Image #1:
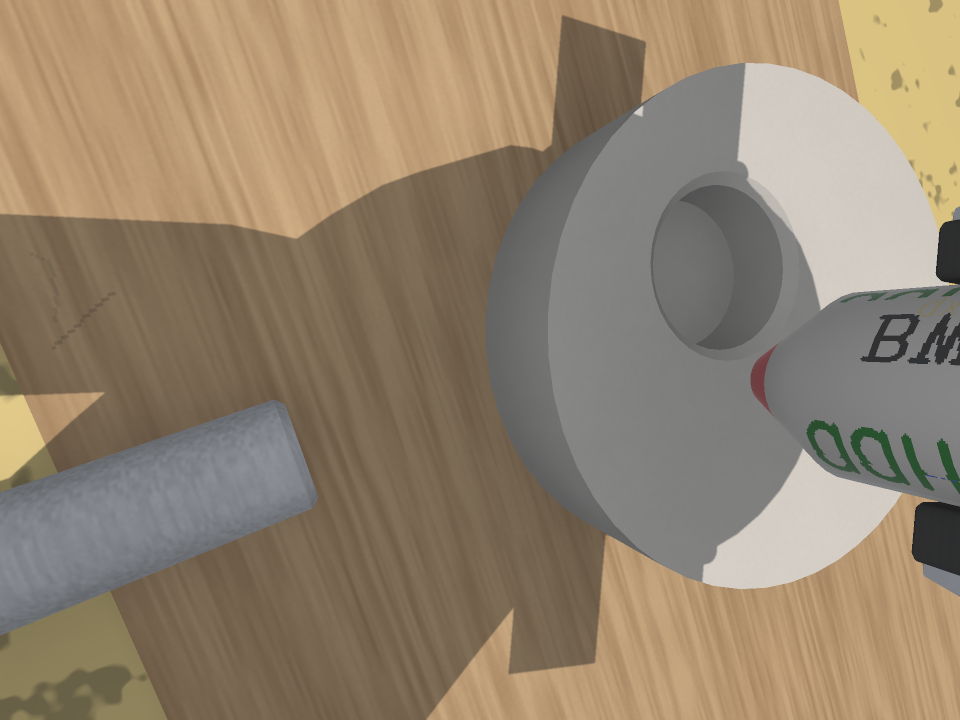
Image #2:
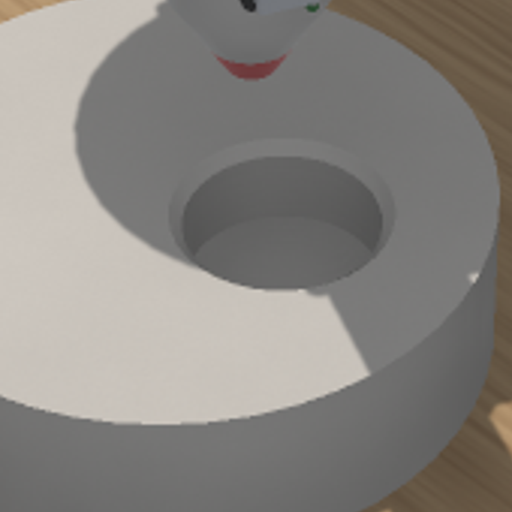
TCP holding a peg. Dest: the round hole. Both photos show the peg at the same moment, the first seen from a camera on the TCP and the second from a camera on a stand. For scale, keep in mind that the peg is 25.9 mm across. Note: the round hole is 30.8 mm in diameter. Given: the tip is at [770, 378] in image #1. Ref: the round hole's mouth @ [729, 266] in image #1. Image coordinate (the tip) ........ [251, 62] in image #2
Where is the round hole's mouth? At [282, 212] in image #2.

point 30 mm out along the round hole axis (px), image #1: [892, 242]
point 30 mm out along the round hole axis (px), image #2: [279, 62]
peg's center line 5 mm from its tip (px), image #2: [250, 37]
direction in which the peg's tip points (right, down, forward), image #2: [-0.05, 0.74, 0.67]
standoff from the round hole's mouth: 13.6 mm
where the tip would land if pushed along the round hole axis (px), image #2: [253, 128]
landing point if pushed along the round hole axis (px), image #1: [710, 374]
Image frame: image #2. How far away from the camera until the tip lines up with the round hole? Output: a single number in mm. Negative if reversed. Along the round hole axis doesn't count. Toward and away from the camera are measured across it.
-19.7
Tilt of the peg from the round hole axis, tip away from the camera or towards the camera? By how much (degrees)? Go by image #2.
0 degrees
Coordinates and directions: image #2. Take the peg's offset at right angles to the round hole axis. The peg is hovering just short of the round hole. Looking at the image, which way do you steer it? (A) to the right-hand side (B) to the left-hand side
A
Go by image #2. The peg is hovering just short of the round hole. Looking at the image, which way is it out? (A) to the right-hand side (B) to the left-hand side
B
